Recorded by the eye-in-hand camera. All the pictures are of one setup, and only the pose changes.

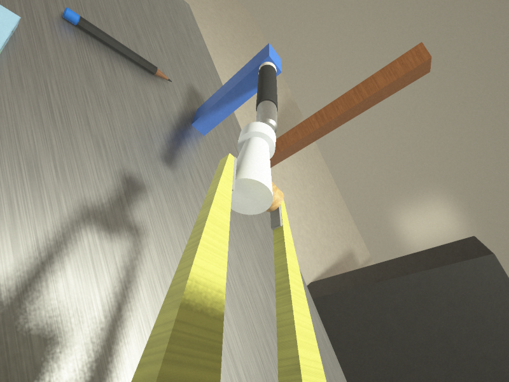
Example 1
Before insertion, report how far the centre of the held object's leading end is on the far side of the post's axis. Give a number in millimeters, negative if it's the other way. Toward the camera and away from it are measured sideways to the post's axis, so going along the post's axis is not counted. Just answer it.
-17.5
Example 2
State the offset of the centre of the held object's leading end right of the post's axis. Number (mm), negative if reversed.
-6.2
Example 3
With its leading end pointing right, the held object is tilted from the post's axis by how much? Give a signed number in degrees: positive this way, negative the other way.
3
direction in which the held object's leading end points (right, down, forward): [0.10, -0.68, 0.72]

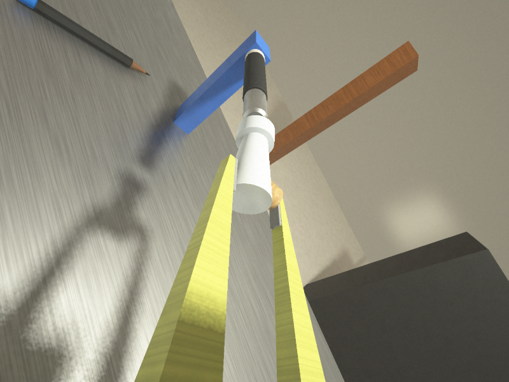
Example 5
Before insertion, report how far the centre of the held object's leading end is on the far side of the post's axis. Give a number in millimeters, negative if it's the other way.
-2.3
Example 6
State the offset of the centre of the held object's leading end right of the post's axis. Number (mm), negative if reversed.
0.9
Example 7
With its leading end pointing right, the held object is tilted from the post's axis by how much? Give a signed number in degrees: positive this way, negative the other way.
5
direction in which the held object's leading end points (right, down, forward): [0.09, -0.77, 0.63]

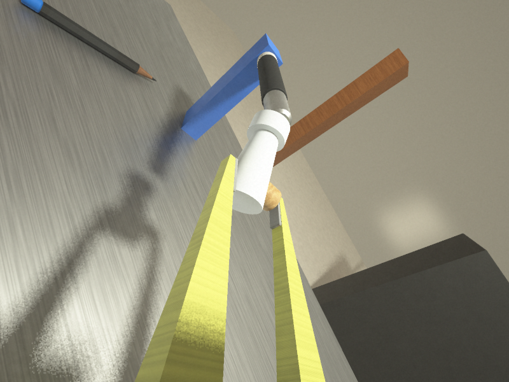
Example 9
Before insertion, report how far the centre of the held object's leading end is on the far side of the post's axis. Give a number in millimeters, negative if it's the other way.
-6.7
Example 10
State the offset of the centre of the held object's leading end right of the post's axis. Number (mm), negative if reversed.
-5.1
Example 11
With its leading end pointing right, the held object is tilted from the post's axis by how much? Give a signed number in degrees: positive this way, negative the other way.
24
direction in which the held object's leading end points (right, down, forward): [0.33, -0.83, 0.45]

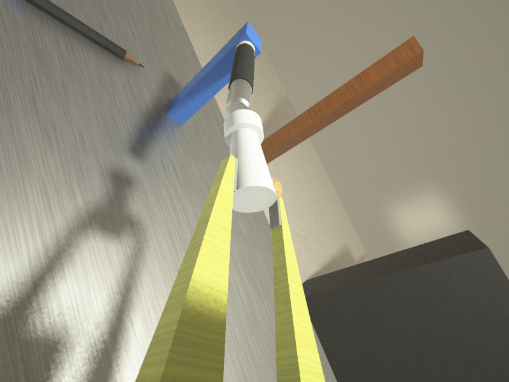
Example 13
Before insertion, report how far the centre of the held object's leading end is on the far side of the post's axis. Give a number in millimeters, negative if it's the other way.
-4.7
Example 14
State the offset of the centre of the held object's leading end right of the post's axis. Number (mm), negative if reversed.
4.0
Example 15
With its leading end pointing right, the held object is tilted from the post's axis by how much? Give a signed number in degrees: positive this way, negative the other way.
-8
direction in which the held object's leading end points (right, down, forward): [-0.11, -0.83, 0.55]

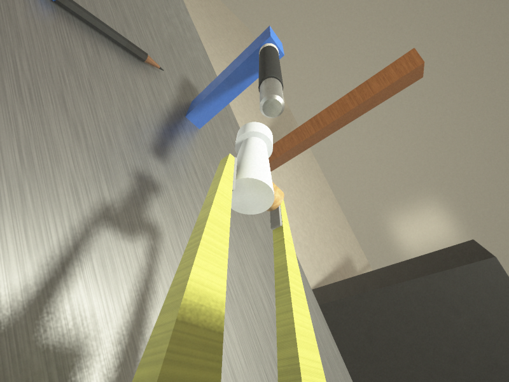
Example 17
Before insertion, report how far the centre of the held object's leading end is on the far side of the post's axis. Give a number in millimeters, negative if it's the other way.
9.4
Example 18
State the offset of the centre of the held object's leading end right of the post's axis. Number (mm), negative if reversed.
-12.2
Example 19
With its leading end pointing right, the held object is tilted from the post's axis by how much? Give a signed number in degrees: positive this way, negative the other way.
2
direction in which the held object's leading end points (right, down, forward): [0.05, -0.68, 0.73]
